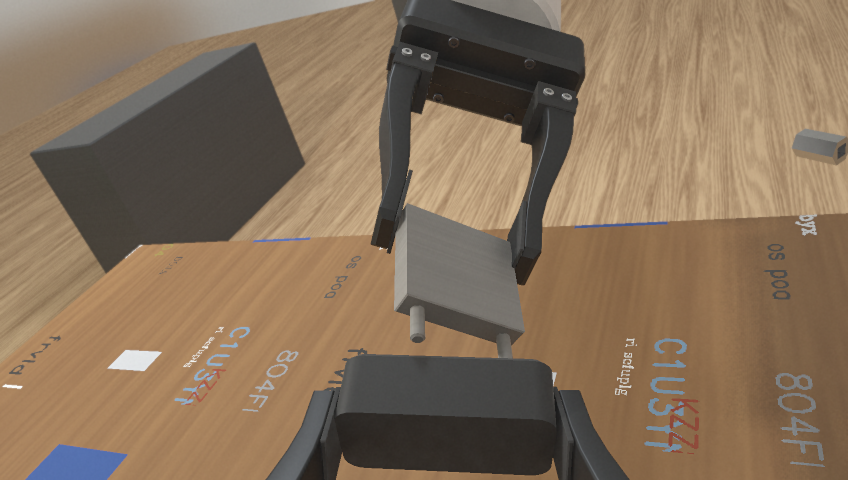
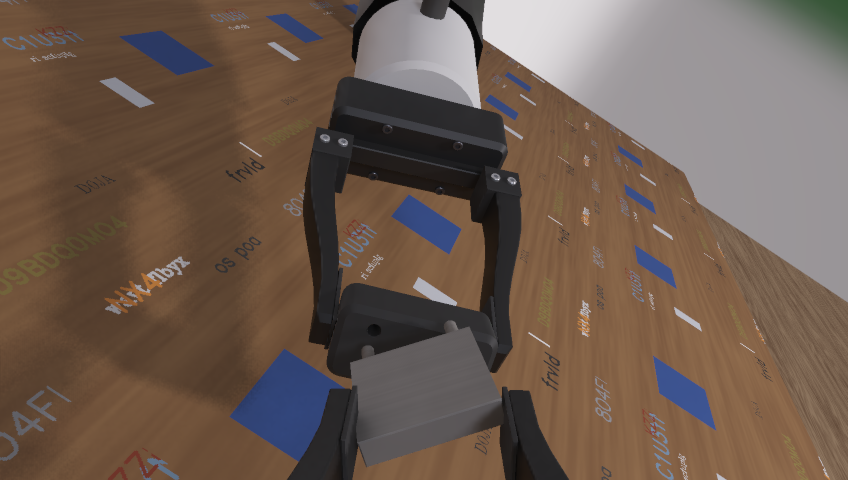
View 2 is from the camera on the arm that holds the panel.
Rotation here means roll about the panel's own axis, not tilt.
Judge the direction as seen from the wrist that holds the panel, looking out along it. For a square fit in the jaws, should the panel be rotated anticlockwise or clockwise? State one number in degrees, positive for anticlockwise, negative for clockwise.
-14
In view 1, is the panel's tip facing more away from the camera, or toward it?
toward
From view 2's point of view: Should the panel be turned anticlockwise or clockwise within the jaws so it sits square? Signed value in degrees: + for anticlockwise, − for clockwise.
-14
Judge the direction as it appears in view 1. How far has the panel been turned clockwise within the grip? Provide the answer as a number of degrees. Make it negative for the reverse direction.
14
